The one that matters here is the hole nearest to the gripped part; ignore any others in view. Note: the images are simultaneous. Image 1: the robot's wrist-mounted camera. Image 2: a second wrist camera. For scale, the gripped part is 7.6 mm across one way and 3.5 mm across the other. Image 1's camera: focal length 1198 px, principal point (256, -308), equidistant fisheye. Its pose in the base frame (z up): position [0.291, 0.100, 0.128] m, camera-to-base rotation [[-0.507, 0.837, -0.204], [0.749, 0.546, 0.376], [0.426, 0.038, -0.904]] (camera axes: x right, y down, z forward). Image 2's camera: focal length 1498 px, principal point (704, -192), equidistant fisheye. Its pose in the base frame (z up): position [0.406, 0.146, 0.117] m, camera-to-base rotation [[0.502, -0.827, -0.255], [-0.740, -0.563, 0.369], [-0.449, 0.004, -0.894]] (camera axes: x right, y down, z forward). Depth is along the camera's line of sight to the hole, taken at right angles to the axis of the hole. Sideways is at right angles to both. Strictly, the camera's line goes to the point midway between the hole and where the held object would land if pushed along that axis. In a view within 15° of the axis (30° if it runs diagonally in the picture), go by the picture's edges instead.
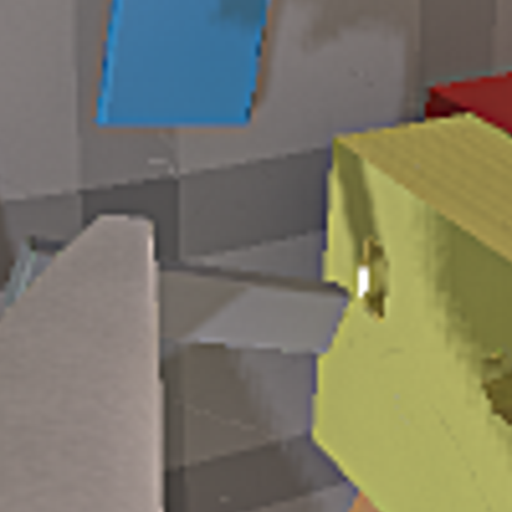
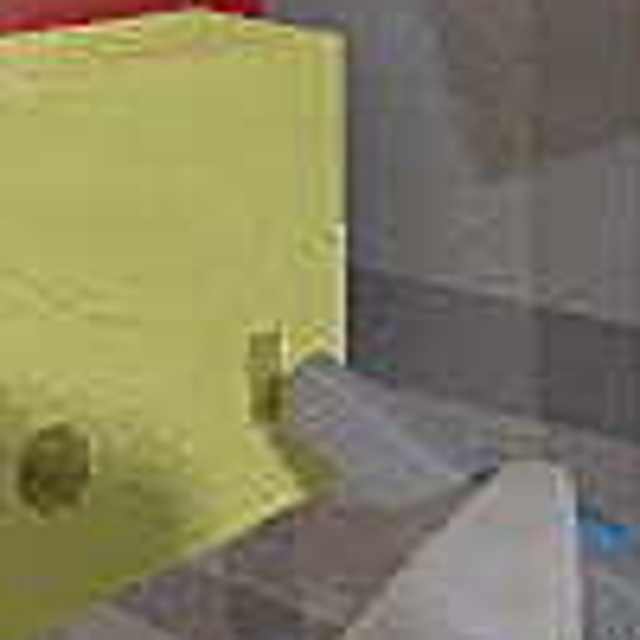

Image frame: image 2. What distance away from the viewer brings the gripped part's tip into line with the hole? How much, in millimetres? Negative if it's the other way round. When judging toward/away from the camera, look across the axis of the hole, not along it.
3.3
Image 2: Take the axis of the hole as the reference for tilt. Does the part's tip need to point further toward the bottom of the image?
Yes
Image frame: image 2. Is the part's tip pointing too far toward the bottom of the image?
No
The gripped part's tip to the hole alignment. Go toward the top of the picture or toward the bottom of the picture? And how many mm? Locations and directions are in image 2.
down, 0.4 mm
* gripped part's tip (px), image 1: (334, 317)
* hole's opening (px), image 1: (373, 280)
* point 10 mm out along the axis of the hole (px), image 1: (292, 297)
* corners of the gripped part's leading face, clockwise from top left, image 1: (339, 285), (351, 296), (329, 349), (317, 338)
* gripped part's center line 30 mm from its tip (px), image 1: (79, 286)
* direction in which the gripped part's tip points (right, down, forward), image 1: [0.84, 0.35, 0.42]
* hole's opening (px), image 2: (269, 380)
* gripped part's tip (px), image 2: (301, 387)
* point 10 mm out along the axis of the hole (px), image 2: (356, 411)
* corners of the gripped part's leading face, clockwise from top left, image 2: (299, 361), (319, 352), (303, 413), (282, 422)
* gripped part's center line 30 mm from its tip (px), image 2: (586, 590)
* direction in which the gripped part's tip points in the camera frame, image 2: [-0.83, -0.37, 0.43]
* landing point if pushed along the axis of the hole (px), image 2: (247, 368)
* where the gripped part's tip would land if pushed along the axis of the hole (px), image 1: (384, 305)
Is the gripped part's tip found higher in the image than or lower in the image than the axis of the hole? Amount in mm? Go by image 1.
lower, 3.2 mm
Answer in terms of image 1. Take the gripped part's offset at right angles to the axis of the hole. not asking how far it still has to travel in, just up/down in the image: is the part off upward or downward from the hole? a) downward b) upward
a
